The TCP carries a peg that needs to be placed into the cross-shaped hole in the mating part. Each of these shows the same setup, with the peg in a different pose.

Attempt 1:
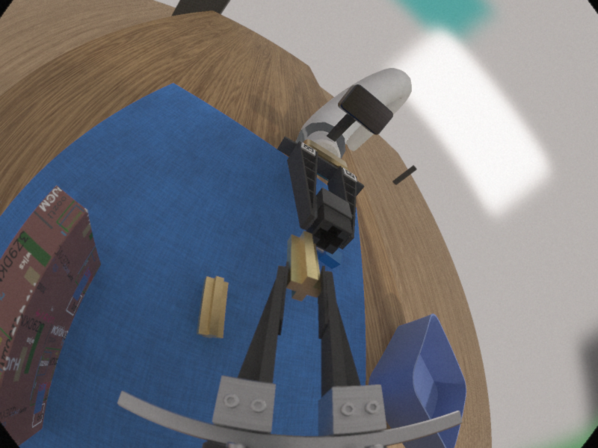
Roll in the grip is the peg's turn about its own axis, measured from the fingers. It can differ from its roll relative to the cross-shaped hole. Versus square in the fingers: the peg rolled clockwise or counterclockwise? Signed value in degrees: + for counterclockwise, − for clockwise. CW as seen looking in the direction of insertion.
-19

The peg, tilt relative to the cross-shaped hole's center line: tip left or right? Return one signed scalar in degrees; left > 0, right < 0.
5
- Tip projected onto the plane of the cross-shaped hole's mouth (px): (302, 235)

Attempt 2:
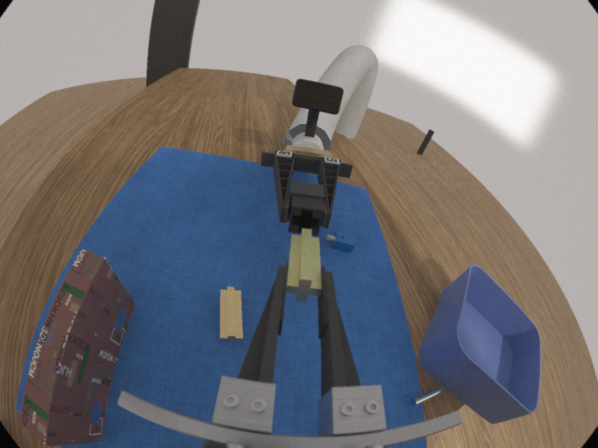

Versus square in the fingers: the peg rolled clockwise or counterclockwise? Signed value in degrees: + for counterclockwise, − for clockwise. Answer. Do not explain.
0

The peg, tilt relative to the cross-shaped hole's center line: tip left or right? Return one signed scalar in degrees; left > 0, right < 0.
0
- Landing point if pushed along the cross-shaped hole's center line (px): (305, 221)

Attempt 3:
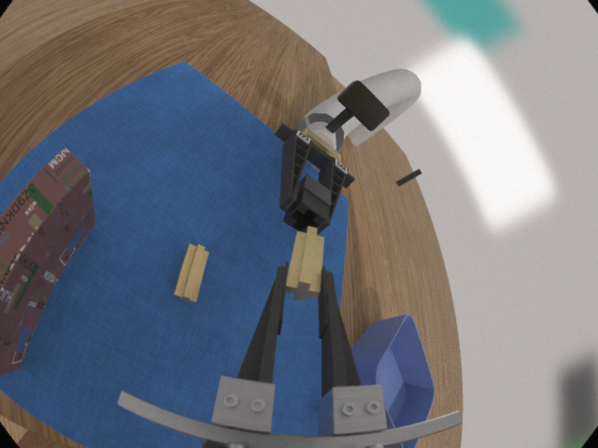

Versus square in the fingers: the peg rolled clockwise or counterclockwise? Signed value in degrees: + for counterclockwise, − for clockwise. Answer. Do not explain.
-3

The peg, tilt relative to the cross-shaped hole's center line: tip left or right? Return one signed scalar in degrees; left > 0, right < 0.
0
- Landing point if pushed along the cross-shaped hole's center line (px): (312, 217)

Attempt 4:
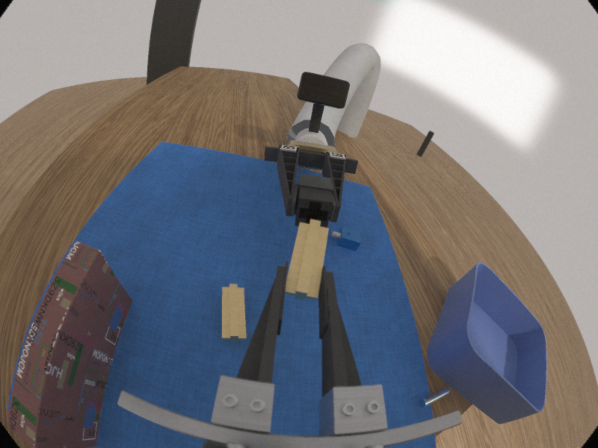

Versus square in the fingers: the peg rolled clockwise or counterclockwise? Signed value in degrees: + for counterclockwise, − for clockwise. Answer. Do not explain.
1

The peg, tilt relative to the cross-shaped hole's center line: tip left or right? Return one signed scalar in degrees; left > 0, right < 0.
-11
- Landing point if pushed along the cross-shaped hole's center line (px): (313, 210)

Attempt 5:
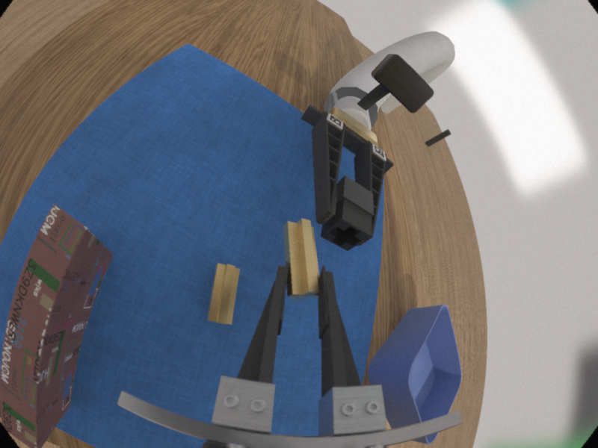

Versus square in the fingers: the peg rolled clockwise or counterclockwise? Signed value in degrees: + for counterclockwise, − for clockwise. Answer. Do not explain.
-24

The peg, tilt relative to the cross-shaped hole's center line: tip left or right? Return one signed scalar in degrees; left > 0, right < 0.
16
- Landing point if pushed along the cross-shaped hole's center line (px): (299, 221)

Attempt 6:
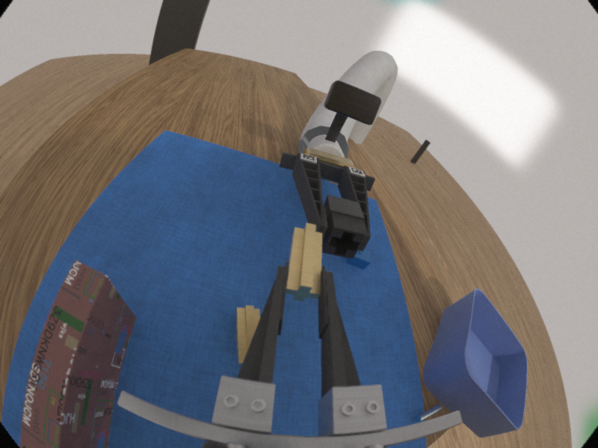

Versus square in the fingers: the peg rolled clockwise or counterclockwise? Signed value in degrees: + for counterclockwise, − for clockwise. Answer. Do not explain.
-6

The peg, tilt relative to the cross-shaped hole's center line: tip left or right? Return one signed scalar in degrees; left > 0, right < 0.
-5
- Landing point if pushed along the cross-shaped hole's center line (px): (307, 231)

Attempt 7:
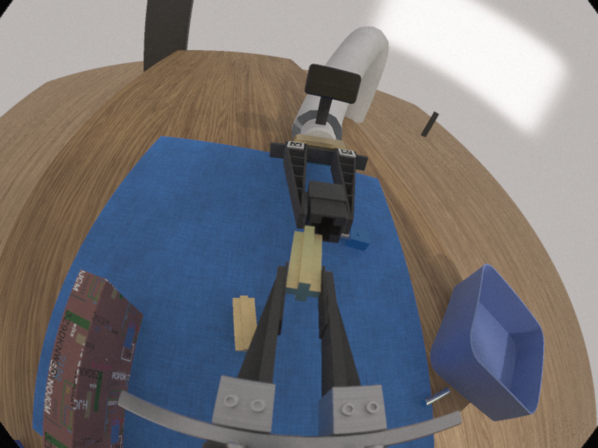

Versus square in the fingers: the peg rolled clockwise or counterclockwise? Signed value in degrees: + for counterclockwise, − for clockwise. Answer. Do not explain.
0

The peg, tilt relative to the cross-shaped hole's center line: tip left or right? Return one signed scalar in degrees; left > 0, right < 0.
-3
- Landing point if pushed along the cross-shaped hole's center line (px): (307, 229)

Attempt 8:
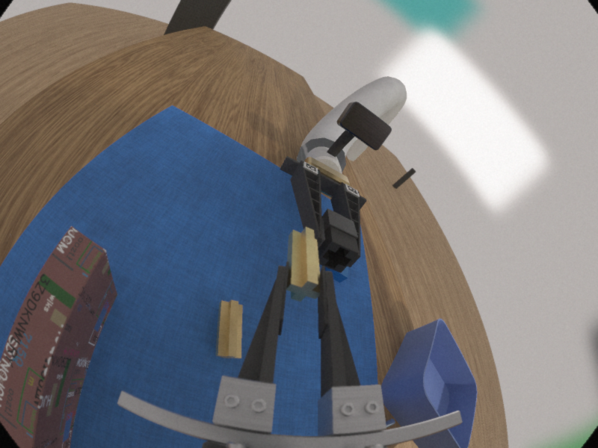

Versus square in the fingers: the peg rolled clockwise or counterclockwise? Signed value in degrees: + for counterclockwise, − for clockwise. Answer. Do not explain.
-22

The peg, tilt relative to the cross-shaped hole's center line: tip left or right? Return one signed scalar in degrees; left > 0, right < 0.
2
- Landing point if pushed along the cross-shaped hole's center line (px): (302, 234)
